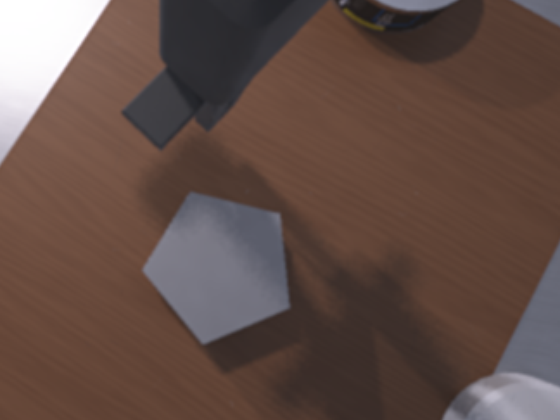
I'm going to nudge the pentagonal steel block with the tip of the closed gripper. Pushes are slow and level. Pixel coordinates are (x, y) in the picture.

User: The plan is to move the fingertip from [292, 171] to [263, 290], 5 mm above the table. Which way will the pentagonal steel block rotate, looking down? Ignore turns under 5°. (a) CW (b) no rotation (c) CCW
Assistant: a
